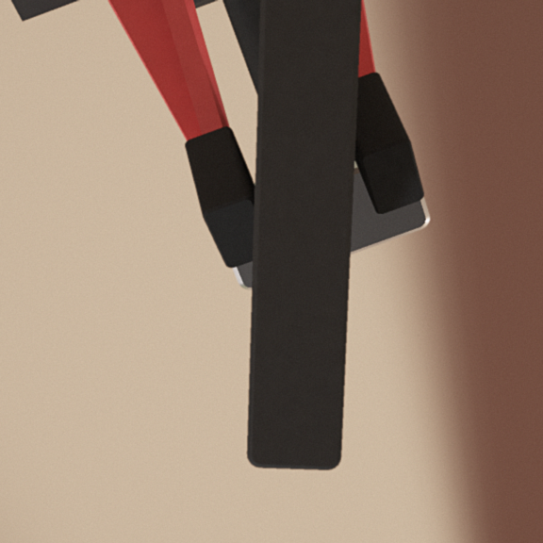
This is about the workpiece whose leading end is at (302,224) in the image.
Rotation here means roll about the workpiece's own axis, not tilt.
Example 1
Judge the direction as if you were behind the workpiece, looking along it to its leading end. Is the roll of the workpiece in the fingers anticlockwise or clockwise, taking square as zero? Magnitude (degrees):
anticlockwise, 22 deg
